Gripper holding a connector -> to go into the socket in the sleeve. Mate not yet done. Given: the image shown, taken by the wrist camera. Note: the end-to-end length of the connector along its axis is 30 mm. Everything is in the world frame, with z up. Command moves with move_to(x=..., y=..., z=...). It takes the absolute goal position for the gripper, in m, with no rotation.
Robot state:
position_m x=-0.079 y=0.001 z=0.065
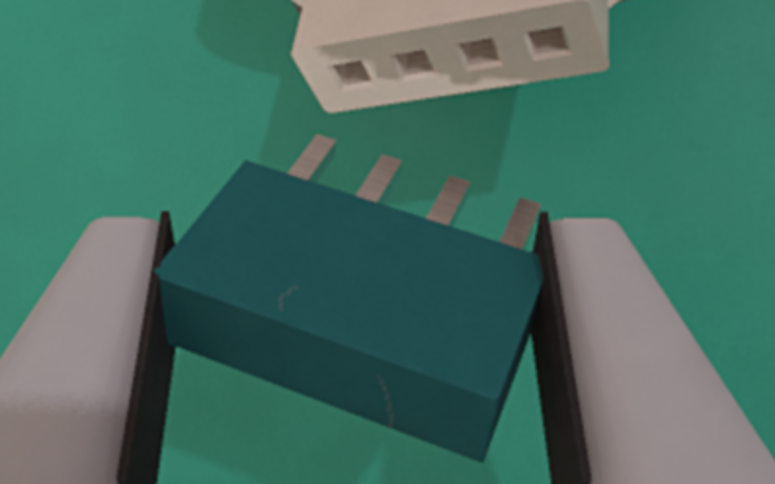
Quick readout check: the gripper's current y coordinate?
0.001 m
